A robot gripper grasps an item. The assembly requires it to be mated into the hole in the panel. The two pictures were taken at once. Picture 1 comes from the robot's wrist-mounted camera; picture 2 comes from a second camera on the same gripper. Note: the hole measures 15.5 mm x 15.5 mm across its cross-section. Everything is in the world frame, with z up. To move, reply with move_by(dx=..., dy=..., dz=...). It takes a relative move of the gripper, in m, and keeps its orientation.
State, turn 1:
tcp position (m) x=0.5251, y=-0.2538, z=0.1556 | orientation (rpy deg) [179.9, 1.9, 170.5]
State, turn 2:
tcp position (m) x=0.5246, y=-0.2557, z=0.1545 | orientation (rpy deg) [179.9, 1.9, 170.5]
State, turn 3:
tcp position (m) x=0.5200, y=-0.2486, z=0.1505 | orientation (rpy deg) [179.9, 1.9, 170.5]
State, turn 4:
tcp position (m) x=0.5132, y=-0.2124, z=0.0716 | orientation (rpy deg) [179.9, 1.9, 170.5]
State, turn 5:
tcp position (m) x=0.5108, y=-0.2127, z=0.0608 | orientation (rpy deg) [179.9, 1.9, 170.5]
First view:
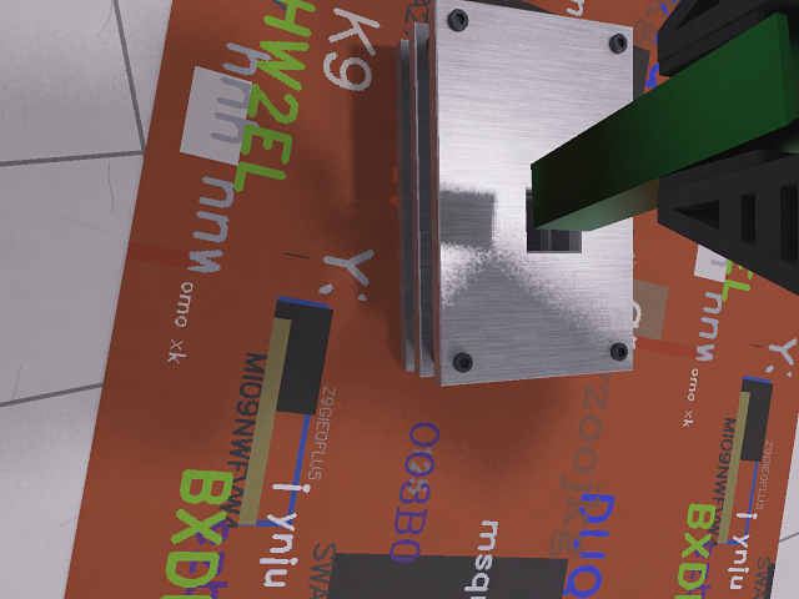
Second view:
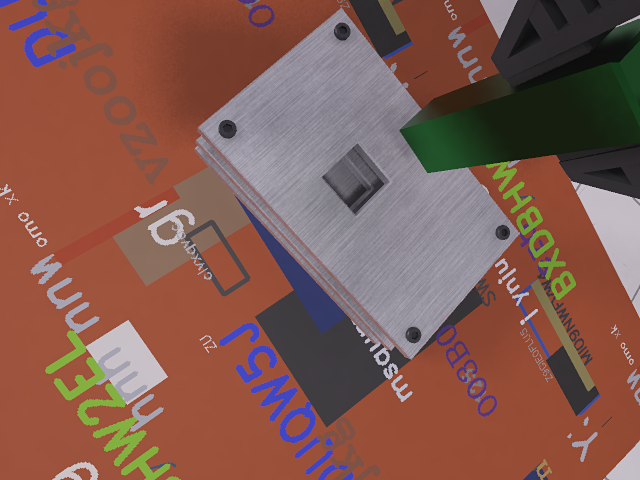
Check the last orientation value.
[179.9, 1.9, 170.5]
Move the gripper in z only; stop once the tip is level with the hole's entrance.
move_by(dx=0.0000, dy=0.0000, dz=-0.0218)
